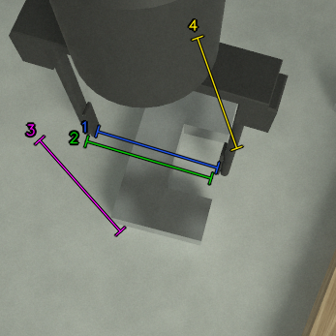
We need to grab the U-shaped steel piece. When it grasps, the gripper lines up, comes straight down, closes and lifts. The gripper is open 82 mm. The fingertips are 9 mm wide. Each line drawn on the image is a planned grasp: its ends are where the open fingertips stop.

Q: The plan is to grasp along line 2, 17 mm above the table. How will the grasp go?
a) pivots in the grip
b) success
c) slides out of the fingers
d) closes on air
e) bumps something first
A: d
